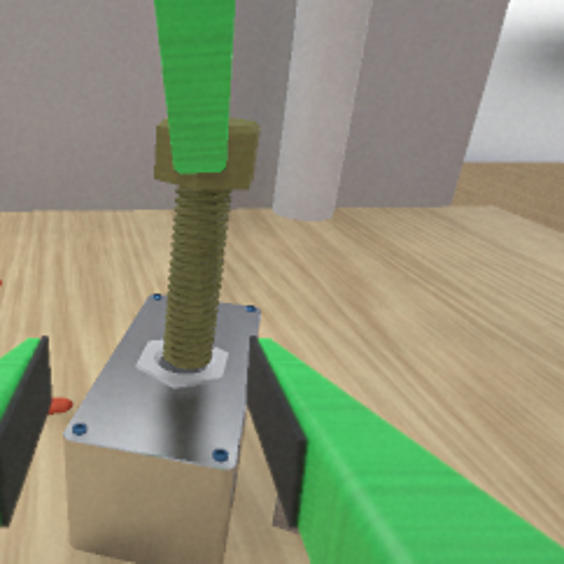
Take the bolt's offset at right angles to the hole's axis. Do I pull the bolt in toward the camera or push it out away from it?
Push it out away from the camera, 11 mm.

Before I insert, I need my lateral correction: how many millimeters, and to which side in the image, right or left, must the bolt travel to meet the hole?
1 mm, left

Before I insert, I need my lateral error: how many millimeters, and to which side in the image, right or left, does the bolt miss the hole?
1 mm, right

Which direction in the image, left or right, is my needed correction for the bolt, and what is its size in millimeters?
Left, 1 mm
